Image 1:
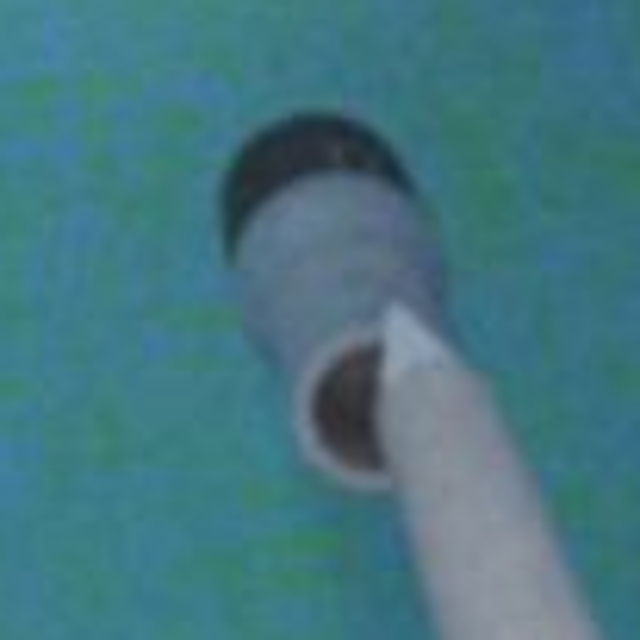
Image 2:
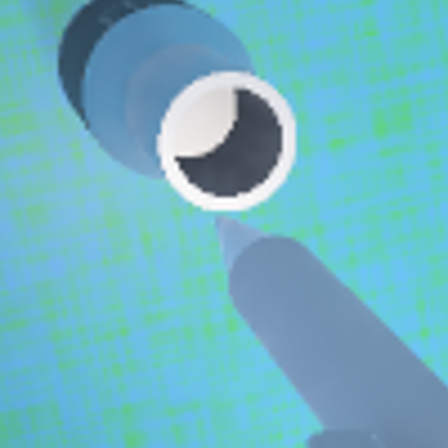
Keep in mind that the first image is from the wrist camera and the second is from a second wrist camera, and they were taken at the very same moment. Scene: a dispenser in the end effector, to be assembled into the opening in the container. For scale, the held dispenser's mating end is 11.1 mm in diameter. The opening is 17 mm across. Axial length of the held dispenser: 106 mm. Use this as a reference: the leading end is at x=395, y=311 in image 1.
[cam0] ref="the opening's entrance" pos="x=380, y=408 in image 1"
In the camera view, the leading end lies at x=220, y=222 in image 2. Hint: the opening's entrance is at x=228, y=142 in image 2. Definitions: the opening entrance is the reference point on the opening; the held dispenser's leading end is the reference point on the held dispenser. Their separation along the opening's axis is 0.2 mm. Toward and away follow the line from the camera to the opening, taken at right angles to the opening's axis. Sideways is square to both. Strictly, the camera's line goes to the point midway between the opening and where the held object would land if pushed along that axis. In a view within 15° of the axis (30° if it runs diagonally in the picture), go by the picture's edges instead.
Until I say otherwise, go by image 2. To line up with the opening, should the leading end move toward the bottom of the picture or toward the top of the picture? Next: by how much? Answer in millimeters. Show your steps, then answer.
Leading end at x=220, y=222, opening at x=228, y=142
Gap along the axis ≈ 0.2 mm
Pushed straight in, it lands at x=220, y=221
Its miss has a component of 79.6 px toward the bottom of the picture
Scale that way ≈ 6.47 px/mm
Offset = 79.6 / 6.47 = 12.3 mm
So: up, 12.3 mm
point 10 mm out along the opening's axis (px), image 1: x=390, y=441
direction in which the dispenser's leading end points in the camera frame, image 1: [0.10, -0.41, 0.91]
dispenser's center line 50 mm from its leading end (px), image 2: x=311, y=324
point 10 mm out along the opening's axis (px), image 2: x=244, y=155
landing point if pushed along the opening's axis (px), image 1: x=395, y=311
